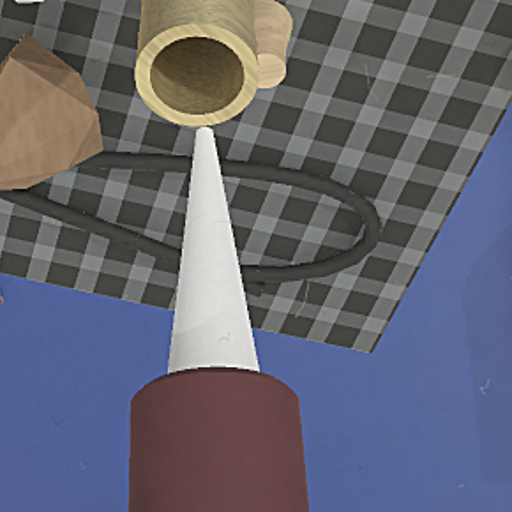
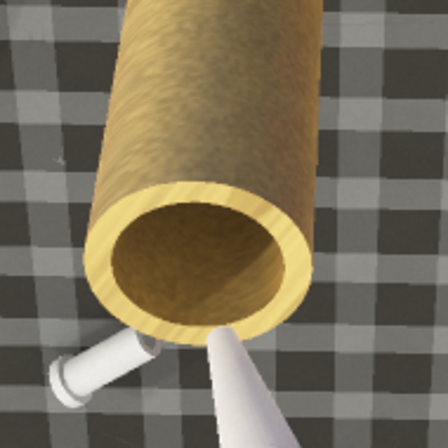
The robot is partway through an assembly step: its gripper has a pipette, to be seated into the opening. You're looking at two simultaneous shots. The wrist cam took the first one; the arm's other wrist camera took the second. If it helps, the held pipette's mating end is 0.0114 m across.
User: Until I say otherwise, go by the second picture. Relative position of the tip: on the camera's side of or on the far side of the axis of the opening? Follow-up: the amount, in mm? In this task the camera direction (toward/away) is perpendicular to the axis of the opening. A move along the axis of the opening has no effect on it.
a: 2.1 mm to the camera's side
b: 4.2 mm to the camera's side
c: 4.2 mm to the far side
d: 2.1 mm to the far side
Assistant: a
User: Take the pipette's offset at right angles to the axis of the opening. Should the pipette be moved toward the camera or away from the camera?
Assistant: away from the camera
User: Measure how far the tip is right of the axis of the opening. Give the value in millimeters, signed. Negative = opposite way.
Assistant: 2.3
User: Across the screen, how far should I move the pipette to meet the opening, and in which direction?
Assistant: 2.3 mm to the left
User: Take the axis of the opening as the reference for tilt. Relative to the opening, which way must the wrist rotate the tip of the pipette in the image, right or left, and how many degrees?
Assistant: Right, 16 degrees
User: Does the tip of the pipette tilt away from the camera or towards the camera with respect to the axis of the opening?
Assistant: away
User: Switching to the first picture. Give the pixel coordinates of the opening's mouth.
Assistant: x=196, y=76
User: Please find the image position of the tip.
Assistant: x=204, y=131
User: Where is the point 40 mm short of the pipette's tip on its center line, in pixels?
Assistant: x=215, y=426
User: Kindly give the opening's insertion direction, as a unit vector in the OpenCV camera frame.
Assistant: [0.04, -0.51, 0.86]
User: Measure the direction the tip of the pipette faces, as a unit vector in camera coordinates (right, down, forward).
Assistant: [0.00, -0.75, 0.66]
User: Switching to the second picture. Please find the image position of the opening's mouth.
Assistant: x=198, y=266
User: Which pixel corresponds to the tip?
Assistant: x=221, y=338
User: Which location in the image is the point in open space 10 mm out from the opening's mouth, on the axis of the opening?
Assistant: x=187, y=362
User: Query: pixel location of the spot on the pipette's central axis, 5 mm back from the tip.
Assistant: x=236, y=383
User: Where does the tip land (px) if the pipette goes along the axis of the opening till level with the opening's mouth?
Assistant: x=229, y=249
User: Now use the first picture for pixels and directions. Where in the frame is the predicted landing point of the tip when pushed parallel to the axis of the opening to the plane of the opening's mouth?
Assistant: x=204, y=93
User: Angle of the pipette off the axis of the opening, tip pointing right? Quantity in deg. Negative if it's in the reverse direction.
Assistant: -2
